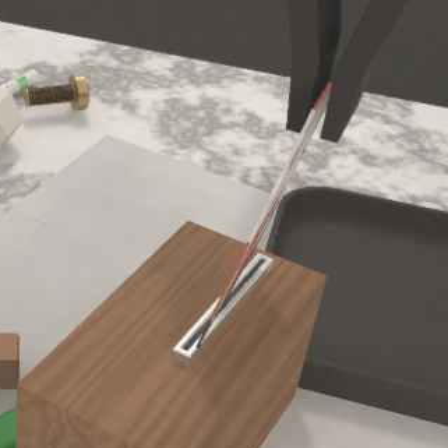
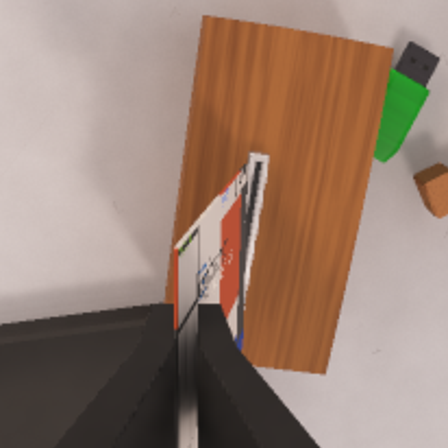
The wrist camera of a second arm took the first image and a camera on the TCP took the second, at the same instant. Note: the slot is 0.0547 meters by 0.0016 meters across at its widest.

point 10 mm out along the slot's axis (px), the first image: [231, 275]
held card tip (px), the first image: [227, 294]
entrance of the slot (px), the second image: [243, 255]
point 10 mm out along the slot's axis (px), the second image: [246, 266]
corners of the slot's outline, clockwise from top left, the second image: [255, 164], [261, 164], [232, 339], [226, 339]
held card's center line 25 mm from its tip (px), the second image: [230, 285]
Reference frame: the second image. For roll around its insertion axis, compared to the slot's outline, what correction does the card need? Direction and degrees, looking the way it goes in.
Clockwise 8°
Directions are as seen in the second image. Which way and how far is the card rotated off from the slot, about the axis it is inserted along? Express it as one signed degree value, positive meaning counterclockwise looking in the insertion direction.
+8°
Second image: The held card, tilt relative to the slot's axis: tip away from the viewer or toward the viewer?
away
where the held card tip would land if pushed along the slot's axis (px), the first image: [226, 300]
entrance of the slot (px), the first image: [226, 300]
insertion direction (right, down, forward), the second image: [0.00, -0.44, 0.90]
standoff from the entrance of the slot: 2 mm
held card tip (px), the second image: [244, 257]
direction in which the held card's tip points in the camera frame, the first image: [-0.23, 0.69, 0.68]
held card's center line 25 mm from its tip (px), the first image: [256, 237]
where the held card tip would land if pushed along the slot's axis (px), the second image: [243, 255]
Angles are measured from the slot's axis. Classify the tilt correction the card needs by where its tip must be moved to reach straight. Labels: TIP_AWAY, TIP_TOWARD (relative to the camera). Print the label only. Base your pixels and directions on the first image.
TIP_TOWARD
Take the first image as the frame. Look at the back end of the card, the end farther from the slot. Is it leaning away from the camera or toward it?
Toward it
